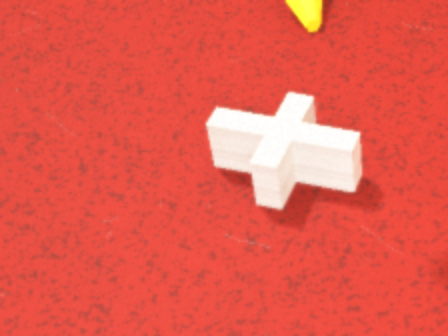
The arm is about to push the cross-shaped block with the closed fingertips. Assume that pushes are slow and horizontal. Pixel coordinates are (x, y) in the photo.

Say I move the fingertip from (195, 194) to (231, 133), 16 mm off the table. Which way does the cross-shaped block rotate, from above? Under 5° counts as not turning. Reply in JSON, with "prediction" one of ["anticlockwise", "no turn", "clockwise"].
{"prediction": "clockwise"}
